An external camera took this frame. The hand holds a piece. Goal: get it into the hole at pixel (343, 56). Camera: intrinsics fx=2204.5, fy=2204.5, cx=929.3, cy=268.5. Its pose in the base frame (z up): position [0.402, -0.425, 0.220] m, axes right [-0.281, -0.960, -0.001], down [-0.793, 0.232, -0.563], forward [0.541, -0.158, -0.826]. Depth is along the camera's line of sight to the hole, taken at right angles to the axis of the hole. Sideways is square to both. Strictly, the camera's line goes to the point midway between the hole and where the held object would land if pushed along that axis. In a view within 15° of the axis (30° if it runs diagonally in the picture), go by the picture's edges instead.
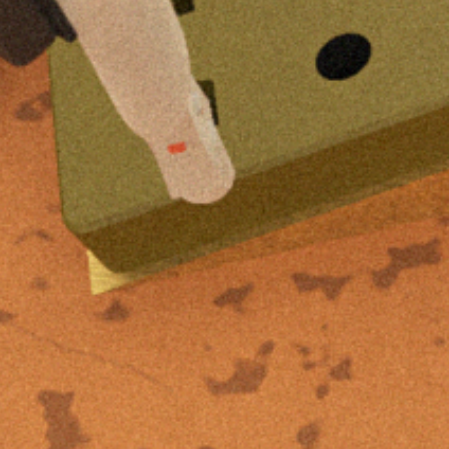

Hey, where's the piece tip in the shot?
(204, 177)

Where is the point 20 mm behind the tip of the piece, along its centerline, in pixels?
(166, 101)

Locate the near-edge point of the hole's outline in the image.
(357, 73)

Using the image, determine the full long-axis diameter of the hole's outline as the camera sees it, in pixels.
60

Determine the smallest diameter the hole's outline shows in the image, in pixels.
43

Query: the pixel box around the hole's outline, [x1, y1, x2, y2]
[315, 32, 371, 80]

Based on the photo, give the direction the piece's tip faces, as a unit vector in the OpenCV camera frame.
[-0.11, 0.35, 0.93]

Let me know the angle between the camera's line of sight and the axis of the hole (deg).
44

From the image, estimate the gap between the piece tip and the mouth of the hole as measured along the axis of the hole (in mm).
8.1

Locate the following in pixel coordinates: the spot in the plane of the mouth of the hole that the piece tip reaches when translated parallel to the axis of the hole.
(236, 215)

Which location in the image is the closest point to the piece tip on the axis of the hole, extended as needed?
(315, 15)

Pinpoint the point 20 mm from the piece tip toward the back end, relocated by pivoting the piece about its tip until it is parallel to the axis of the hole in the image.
(116, 72)

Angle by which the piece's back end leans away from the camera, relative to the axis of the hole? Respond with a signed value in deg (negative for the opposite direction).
-19

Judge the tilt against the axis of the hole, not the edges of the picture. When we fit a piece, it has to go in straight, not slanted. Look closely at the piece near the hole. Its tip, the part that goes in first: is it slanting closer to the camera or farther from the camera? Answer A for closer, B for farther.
B

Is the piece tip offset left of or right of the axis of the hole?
left

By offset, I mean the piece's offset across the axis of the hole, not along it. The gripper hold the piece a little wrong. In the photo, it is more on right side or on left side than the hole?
Left side

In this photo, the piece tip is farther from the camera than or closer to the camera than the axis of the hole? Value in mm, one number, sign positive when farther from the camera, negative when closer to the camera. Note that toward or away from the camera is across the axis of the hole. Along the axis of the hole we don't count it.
-11.0

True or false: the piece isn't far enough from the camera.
True

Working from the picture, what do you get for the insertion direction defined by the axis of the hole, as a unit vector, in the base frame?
[0.00, -0.19, -0.98]

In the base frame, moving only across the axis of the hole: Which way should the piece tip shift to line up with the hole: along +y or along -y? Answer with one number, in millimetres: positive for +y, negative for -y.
-15.3

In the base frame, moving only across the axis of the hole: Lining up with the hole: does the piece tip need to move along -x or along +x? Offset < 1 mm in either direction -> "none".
+x

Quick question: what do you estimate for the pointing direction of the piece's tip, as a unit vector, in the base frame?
[0.26, 0.04, -0.97]

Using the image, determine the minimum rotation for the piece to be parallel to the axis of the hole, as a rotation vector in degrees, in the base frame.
[-13, 15, -3]
